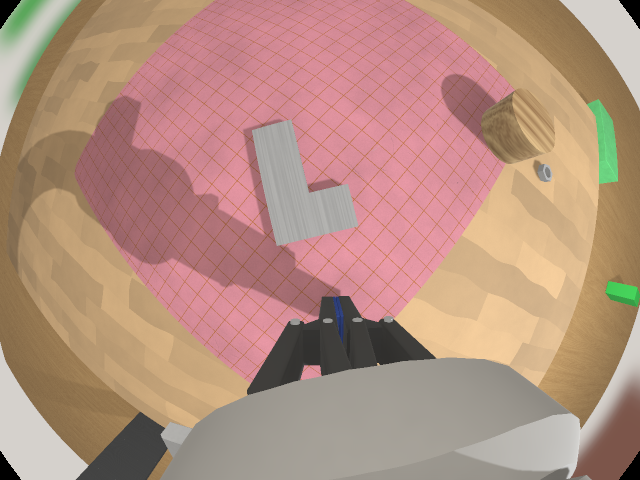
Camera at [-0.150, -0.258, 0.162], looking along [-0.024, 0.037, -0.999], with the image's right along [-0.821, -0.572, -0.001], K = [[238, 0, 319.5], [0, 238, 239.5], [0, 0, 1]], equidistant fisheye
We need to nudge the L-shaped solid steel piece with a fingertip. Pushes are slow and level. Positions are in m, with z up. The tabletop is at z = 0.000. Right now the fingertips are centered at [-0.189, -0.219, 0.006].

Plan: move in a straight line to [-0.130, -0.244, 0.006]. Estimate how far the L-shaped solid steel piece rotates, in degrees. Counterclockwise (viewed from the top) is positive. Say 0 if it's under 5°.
-16
